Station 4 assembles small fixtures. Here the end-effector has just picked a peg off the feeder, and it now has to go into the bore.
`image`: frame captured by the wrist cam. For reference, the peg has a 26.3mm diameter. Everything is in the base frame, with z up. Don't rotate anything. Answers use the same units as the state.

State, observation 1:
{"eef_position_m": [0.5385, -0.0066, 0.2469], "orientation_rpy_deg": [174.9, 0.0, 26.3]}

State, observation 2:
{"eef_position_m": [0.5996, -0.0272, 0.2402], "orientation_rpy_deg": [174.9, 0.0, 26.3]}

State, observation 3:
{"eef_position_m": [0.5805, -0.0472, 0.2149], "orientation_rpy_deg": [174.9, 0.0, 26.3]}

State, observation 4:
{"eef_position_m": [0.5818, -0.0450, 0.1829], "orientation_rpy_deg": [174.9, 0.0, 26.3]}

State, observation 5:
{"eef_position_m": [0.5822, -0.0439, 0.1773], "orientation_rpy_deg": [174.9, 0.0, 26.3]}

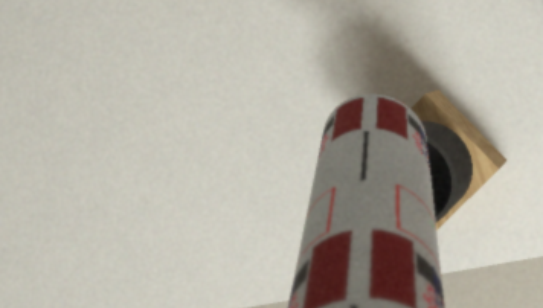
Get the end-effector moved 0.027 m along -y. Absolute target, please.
[0.5822, -0.0709, 0.1773]
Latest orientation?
[174.9, 0.0, 26.3]
